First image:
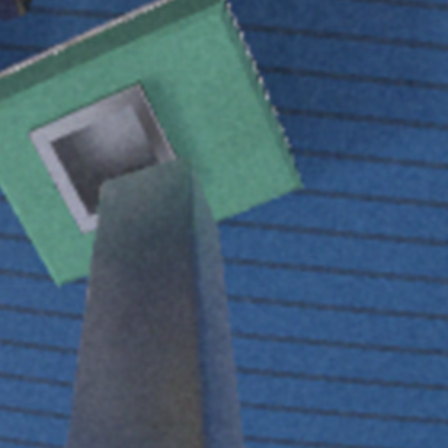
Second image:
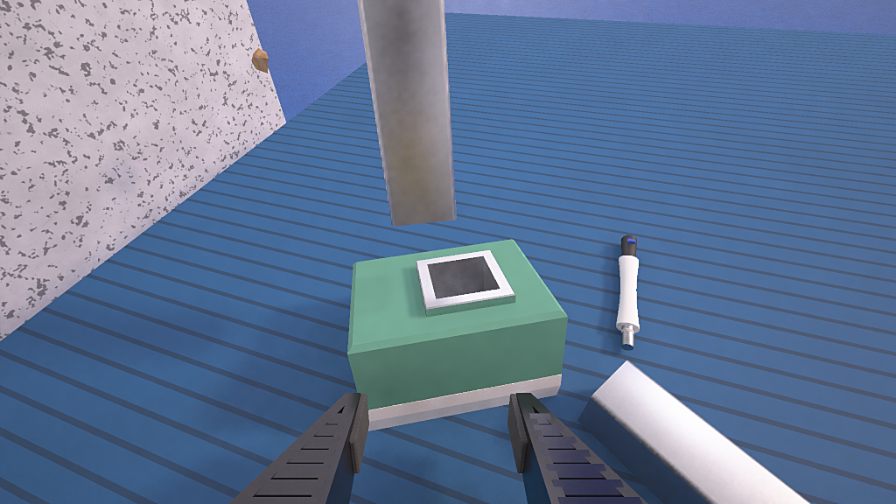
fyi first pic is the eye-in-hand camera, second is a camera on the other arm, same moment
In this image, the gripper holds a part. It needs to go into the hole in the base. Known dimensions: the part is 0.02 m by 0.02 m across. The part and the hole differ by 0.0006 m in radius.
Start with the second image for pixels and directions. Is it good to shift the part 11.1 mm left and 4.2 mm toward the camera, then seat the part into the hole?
No. That move goes the wrong way. Roll the part 5° counterclockwise, as seen from its tail end. Shift the part 11.1 mm right and 4.2 mm toward the camera. Then slide it straight in.
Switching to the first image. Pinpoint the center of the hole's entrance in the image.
(109, 162)
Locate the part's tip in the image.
(160, 209)
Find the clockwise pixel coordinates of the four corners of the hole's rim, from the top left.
(49, 142), (131, 105), (169, 183), (89, 216)
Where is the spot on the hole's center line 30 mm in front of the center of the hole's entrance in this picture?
(102, 218)
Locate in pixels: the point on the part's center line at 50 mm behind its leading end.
(160, 340)
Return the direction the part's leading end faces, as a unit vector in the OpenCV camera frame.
[0.00, -0.38, 0.92]
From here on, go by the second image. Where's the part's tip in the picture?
(422, 209)
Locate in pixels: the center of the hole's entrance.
(461, 275)
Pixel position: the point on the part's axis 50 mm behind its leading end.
(404, 34)
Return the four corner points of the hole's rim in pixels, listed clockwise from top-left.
(427, 264), (483, 255), (500, 288), (436, 299)
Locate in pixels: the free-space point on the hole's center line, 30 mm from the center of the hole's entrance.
(457, 195)
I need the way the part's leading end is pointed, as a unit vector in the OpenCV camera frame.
[0.07, 0.87, 0.49]
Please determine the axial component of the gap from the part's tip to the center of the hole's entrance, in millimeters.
24.2 mm
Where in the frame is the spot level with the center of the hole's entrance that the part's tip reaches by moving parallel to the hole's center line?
(429, 271)
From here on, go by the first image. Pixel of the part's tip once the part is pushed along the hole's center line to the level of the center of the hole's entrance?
(160, 165)
